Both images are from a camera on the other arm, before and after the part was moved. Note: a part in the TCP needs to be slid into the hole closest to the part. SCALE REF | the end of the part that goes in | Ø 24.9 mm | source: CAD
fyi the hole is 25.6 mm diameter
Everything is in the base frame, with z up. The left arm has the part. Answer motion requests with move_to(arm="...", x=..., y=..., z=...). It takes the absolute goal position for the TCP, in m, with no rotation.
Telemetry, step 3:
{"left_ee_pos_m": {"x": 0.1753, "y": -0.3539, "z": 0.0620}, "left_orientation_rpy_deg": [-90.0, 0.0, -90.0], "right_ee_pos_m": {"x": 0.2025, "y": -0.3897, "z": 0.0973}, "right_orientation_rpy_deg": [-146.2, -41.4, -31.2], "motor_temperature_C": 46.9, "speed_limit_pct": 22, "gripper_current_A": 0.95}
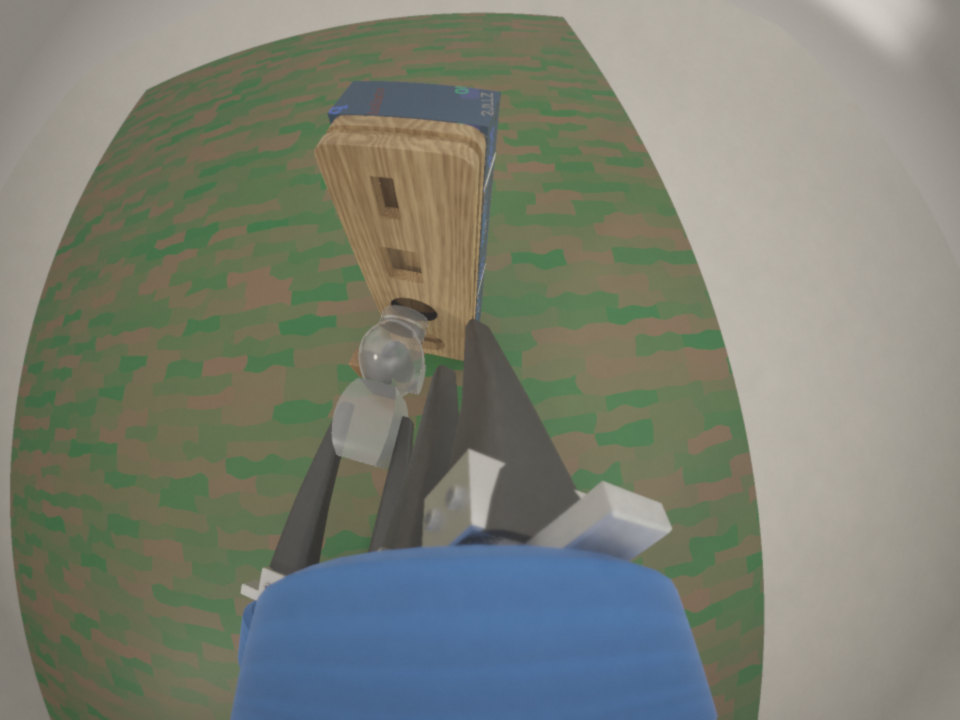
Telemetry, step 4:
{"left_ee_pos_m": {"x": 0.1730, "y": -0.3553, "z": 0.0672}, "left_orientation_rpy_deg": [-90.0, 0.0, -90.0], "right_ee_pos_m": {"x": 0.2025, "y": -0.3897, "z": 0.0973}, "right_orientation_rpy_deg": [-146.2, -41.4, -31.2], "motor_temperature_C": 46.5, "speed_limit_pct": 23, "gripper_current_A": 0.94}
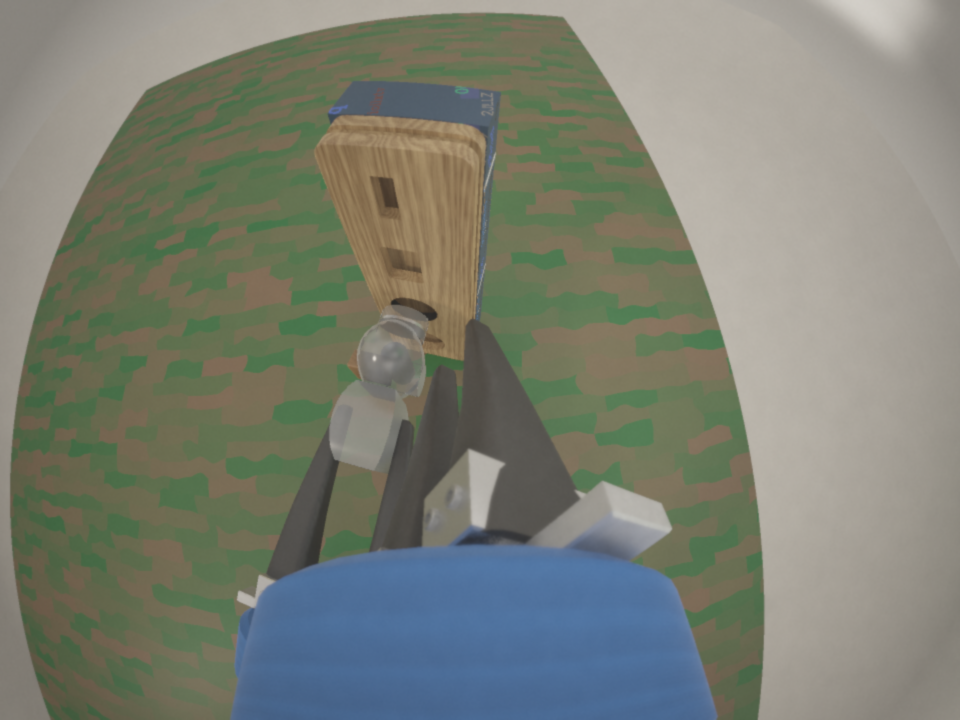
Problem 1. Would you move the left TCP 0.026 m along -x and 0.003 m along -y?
move_to(arm="left", x=0.1470, y=-0.3583, z=0.0672)
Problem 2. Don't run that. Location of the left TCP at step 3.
{"x": 0.1753, "y": -0.3539, "z": 0.0620}
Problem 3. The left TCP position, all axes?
{"x": 0.1730, "y": -0.3553, "z": 0.0672}
